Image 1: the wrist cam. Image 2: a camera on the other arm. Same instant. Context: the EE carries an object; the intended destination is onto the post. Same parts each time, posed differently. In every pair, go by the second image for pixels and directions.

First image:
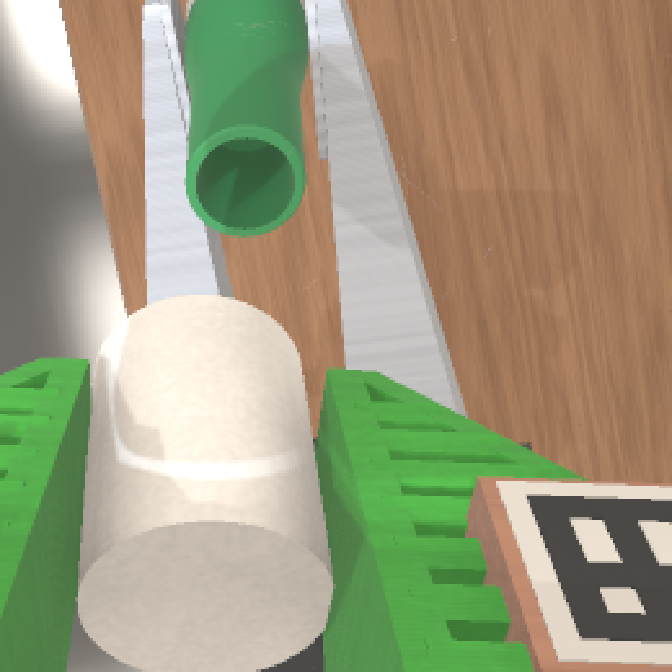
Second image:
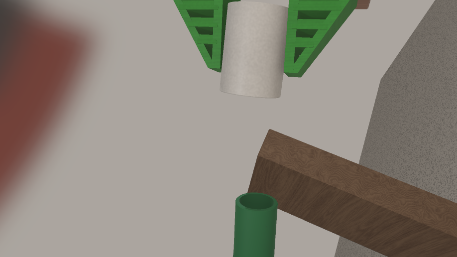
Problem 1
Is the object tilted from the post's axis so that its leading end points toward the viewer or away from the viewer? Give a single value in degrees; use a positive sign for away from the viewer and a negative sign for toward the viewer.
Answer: -3
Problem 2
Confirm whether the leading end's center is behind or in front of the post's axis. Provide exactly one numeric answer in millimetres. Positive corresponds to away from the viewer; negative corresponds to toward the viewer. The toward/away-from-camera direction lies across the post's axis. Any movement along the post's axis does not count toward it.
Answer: 2.7
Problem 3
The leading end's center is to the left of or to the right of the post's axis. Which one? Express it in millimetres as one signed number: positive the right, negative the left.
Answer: -4.1
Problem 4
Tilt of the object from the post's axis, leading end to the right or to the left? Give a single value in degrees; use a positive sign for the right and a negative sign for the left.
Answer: -4
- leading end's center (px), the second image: (249, 93)
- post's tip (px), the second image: (256, 201)

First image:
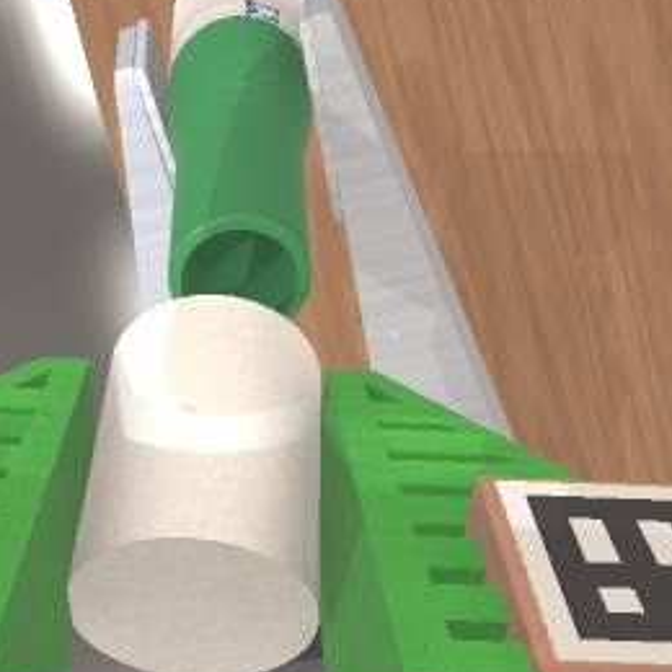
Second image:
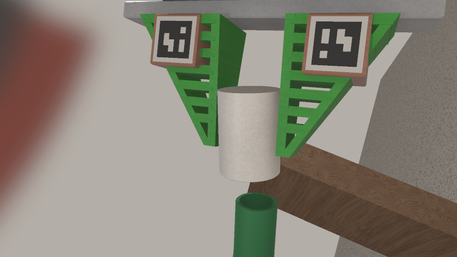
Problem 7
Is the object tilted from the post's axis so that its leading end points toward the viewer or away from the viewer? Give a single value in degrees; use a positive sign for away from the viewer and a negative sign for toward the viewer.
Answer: -1
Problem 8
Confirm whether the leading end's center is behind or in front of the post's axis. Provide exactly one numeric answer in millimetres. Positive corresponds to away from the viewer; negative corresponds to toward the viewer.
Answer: -1.9
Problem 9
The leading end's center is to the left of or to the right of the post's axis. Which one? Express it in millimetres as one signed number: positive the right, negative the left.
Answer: -2.9
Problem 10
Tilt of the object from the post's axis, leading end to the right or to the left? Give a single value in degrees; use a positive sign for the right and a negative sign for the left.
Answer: 3
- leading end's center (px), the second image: (249, 171)
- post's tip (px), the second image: (256, 201)

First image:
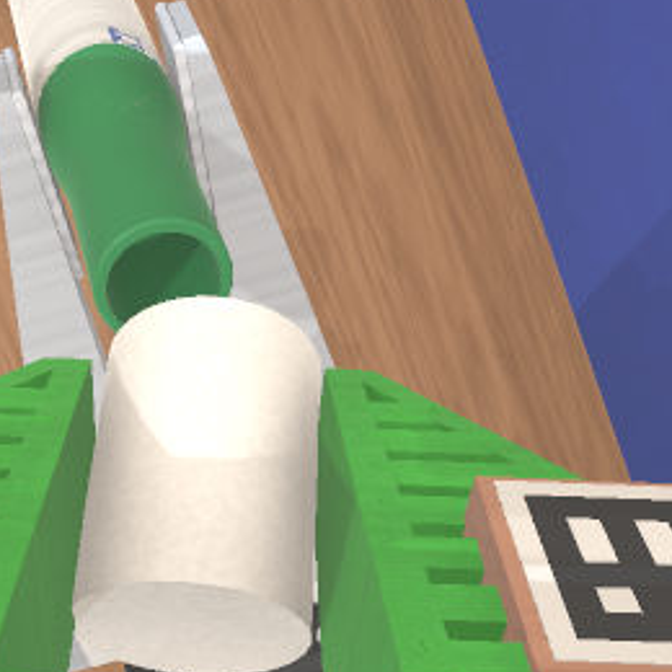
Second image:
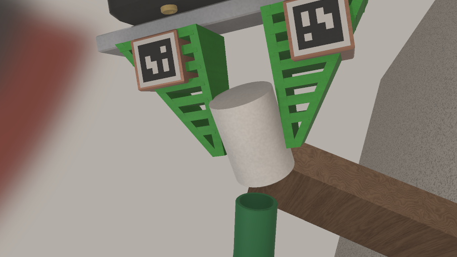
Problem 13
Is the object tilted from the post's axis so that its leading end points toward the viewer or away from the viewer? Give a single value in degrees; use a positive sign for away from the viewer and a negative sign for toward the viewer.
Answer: 11
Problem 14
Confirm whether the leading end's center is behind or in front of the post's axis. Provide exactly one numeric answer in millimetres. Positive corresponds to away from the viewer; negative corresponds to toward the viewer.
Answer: -1.7
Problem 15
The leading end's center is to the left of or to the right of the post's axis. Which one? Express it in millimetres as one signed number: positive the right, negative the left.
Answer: 2.2
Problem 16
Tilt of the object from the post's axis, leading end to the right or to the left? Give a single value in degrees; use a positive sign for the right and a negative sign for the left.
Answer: 19
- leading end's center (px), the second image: (264, 169)
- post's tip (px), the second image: (256, 201)
